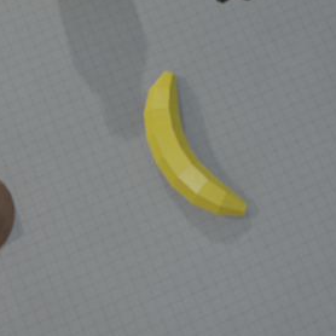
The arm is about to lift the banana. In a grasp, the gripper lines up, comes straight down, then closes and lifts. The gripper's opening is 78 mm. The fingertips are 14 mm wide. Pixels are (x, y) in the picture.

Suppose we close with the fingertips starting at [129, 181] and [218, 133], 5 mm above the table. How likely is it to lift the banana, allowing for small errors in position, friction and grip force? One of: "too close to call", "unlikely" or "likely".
likely
